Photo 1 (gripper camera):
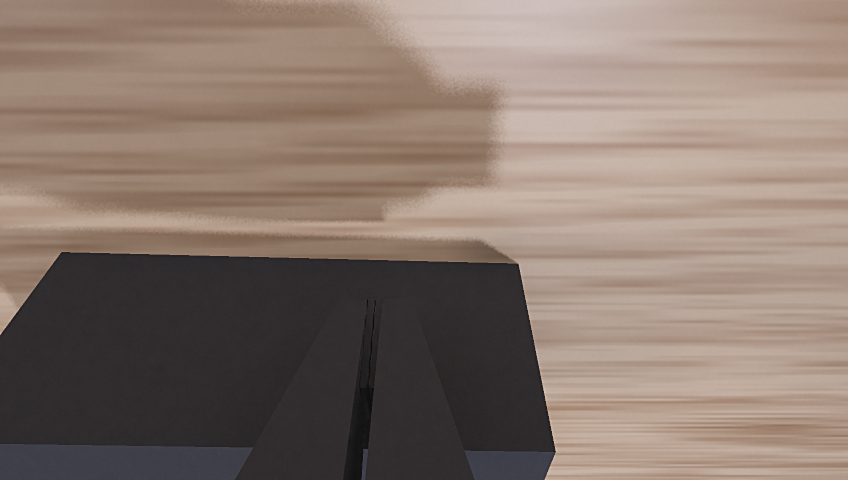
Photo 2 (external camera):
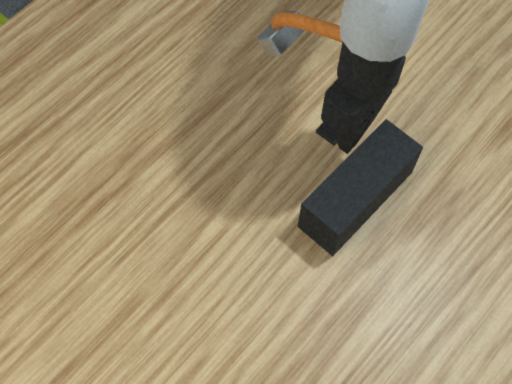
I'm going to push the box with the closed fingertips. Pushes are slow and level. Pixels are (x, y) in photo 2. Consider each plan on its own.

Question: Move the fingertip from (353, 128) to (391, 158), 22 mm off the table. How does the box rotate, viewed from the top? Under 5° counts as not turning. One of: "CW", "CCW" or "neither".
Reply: CW

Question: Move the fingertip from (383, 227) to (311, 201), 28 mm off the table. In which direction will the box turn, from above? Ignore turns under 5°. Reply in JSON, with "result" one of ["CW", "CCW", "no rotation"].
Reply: {"result": "CW"}

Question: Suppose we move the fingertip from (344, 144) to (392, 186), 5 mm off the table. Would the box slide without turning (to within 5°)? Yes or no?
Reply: No

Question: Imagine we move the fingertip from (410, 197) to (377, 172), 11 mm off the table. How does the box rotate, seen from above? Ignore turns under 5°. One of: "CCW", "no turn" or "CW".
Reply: CCW

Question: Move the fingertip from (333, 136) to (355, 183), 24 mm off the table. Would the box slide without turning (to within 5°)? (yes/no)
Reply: yes

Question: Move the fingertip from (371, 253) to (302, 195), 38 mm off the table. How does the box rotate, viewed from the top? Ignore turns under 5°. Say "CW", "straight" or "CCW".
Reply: CW
